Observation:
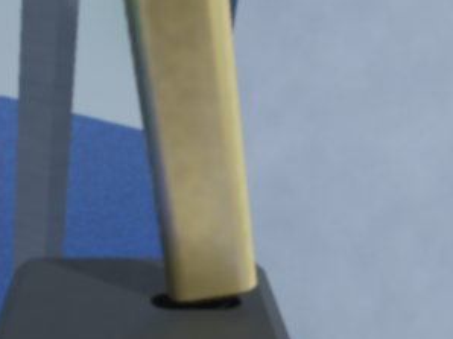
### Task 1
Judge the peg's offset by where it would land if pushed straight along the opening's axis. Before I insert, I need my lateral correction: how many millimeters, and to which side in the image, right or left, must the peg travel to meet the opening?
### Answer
1.4 mm, left
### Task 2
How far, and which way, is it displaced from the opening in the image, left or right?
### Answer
1.4 mm right
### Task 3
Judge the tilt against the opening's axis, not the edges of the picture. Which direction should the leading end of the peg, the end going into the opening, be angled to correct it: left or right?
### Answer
left
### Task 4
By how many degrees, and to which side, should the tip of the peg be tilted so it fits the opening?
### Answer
9° to the left
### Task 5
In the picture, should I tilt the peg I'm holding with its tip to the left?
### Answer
Yes
